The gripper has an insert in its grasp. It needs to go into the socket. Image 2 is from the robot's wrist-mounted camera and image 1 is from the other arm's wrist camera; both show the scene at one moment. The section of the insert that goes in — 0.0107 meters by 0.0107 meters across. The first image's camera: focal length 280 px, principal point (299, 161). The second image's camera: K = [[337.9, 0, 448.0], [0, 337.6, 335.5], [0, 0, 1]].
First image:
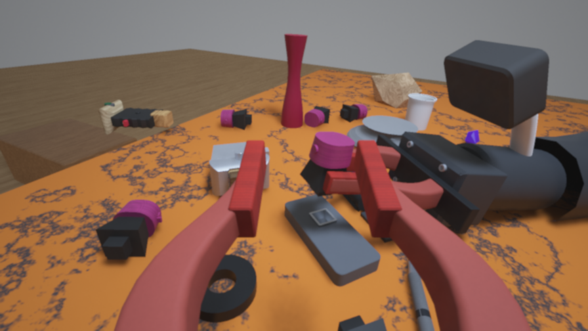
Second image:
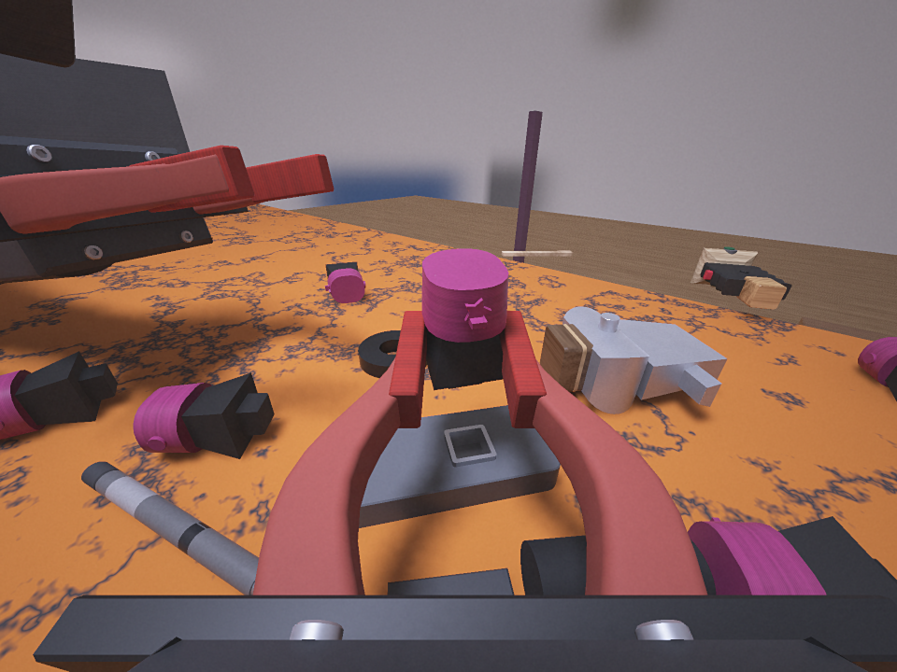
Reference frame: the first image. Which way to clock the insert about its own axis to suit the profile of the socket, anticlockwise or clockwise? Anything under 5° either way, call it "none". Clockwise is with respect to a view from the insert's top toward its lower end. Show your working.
Across its lower end, its midline runs from (314, 192) to (327, 190)
Matched to the socket, that would run from (314, 192) to (327, 190)
So it's rolled about 0°
Answer: none
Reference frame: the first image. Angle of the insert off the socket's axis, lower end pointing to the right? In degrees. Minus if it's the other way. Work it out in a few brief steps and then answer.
Lower end at (320, 191)
30 mm back along its center line: (332, 148)
If it were straight, that would be at (325, 148)
The difference has a component of 6.9 px to the right
At about 1.71 px/mm, that's 6.9 / 1.71 = 4.0 mm
Its top leans asin(4.0 / 30) = 8° that way, so its lower end points to the left
Answer: -8
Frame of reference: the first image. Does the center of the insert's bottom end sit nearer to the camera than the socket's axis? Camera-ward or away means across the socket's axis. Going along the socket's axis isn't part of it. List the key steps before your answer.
The first image: lower end at (320, 191), socket at (322, 216)
The second image: lower end at (461, 375), socket at (469, 442)
Let g be the gap along the axis, d the offset away from the first image's camera, and s the offset to the right in the first image
s ≈ -3.3 mm
In the first image it looks 15.4 mm out along the axis: 0.78 g + 0.62 d + 0.01 s = 15.4
In the second image it looks -3.9 mm across the axis (right is positive): 0.95 d - 0.3 s = -3.9
Solving: g = 23.9 mm, d = -5.1 mm
Answer: Yes
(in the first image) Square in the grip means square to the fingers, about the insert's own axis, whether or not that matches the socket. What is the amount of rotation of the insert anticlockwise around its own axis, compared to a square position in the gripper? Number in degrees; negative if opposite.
+12
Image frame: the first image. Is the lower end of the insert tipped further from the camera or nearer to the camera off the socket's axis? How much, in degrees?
2° nearer
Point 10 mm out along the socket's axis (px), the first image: (324, 204)
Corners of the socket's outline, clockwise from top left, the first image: (311, 213), (325, 209), (334, 219), (320, 223)
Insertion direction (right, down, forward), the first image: [-0.06, 0.88, 0.47]
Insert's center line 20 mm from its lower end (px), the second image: (462, 322)
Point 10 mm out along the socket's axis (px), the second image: (470, 419)
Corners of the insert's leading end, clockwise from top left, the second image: (441, 366), (472, 362), (481, 383), (448, 389)
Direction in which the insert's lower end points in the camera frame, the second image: [0.00, 0.80, 0.60]
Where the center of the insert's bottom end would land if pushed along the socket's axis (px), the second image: (458, 431)
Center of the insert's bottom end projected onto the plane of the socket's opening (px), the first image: (317, 220)
